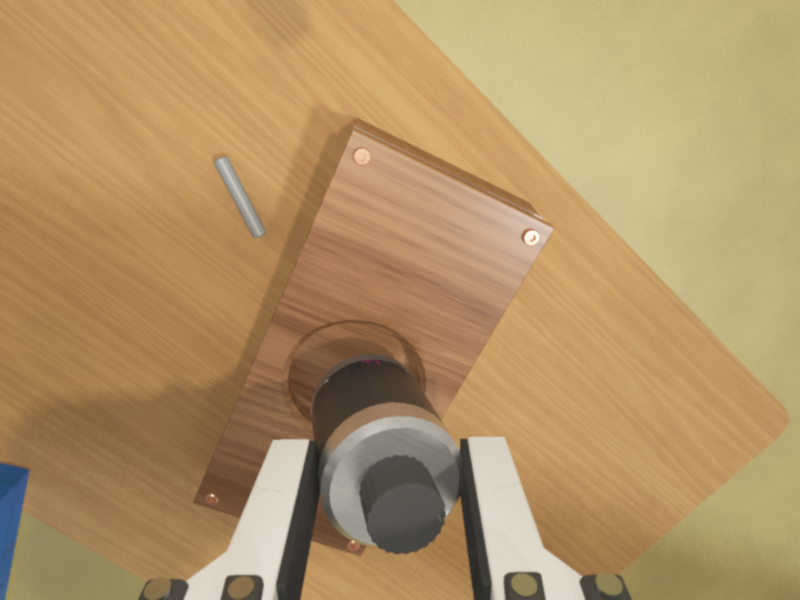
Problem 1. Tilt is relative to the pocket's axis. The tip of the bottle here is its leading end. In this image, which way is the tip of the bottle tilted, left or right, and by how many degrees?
Left, 9 degrees
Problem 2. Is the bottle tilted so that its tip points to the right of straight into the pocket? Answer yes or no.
no
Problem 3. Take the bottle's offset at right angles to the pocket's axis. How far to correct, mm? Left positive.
4 mm
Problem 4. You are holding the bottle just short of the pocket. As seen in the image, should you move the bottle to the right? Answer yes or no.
No
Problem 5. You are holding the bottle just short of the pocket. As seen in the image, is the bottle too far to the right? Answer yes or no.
Yes
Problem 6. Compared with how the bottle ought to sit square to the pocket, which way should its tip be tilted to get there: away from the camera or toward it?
Toward it
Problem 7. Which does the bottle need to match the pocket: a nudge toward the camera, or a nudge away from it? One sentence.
It needs a nudge toward the camera.
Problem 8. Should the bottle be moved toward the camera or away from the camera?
toward the camera
